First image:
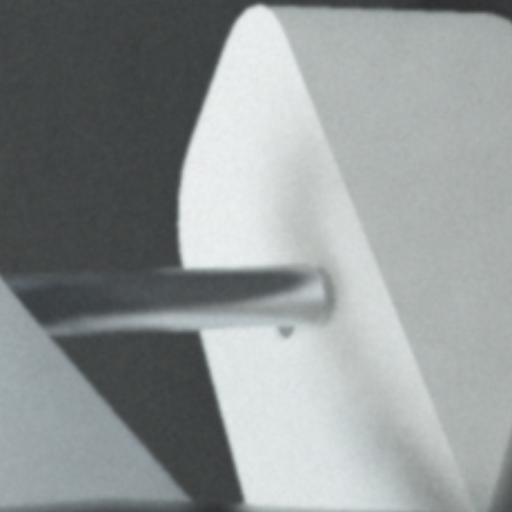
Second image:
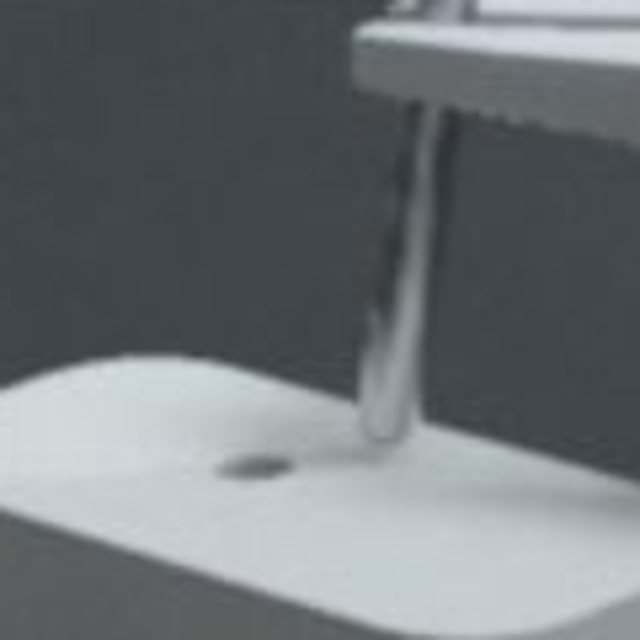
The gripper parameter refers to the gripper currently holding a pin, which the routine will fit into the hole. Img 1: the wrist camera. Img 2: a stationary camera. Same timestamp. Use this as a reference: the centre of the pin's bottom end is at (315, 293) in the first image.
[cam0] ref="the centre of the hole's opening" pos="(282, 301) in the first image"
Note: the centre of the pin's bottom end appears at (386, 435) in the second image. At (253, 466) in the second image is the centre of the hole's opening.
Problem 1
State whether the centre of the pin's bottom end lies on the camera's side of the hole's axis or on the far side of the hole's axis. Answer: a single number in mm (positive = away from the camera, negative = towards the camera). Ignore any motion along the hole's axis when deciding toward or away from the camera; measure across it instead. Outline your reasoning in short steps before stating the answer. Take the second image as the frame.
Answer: The second image: tip at (386, 435), hole at (253, 466)
The first image: tip at (315, 293), hole at (282, 301)
Let g be the gap along the axis, d the offset away from the second image's camera, and s the offset to the right in the second image
s ≈ 12.0 mm
In the second image it looks 2.3 mm out along the axis: 0.94 g + 0.33 d = 2.3
In the first image it looks -0.9 mm across the axis (down is positive): -1.0 d + 0.08 s = -0.9
Solving: g = 1.8 mm, d = 1.9 mm
Answer: 1.9

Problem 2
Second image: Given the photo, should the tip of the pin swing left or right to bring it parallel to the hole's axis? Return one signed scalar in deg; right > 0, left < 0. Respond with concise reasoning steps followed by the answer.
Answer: Tip at (386, 435)
30 mm back along its center line: (430, 123)
If it were straight, that would be at (378, 114)
The difference has a component of 51.2 px right
At about 11.13 px/mm, that's 51.2 / 11.13 = 4.6 mm
Its back end leans asin(4.6 / 30) = 9° that way, so its tip points left
Answer: 9

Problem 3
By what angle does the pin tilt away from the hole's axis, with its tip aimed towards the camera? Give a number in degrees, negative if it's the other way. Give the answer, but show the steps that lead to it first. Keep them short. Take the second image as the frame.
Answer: If it were straight, the pin would be seen about 71° from end-on
It's seen about 68° from end-on
Its back end leans 71 - 68 = 3° towards the camera, so its tip points away from the camera
Answer: -3
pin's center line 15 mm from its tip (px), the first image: (163, 300)
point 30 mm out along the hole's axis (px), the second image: (245, 144)
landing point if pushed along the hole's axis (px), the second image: (386, 454)
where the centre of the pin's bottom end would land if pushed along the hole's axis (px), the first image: (334, 294)

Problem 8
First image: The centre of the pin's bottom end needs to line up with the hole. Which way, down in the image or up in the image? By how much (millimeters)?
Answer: 1.0 mm down
